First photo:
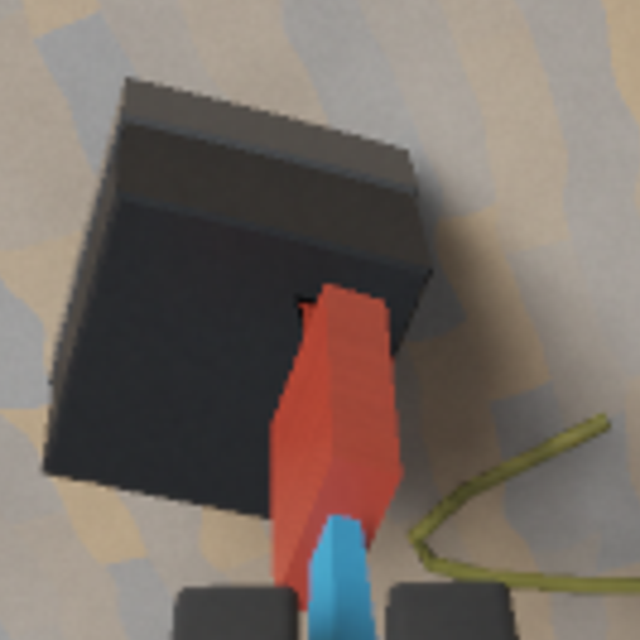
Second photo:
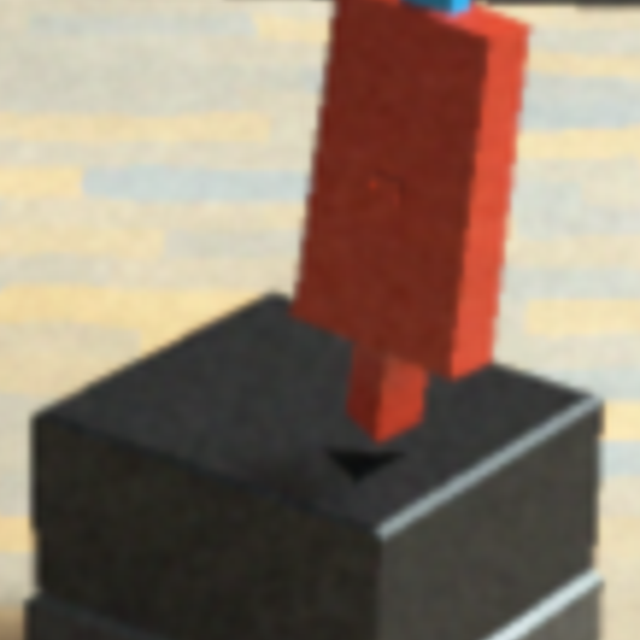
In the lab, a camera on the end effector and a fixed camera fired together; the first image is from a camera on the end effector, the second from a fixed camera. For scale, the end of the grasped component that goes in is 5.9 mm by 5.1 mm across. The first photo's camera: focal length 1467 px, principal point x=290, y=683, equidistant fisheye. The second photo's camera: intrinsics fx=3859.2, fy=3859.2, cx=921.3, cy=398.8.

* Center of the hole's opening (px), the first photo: x=321, y=319
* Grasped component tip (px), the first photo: x=325, y=325
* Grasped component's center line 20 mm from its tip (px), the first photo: x=330, y=434
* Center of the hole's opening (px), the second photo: x=361, y=461
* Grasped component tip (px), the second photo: x=380, y=426
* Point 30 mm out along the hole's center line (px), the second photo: x=368, y=112
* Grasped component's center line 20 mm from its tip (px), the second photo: x=409, y=193
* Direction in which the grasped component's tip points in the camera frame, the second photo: [-0.17, 0.90, 0.39]
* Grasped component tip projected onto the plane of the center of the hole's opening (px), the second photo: x=379, y=466
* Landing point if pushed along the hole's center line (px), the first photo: x=323, y=306

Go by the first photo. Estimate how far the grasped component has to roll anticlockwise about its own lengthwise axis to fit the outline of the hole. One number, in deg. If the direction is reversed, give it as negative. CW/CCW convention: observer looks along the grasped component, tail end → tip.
1

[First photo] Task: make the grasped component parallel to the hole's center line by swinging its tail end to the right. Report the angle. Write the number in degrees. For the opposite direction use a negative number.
2

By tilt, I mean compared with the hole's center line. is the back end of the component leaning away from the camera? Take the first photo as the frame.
no

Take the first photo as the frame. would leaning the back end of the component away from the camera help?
yes

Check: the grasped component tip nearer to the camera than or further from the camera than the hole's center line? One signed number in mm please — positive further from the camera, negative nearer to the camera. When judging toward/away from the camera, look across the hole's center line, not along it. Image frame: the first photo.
-2
